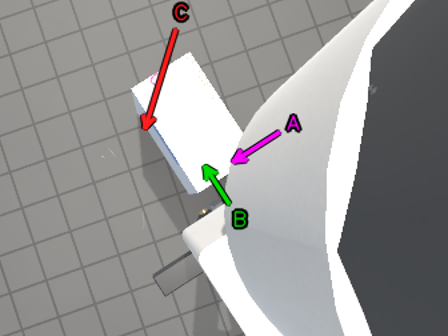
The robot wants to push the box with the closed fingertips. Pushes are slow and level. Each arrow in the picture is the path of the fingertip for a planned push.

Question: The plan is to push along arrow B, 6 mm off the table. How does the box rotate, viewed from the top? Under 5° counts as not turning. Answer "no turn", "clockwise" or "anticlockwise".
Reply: no turn
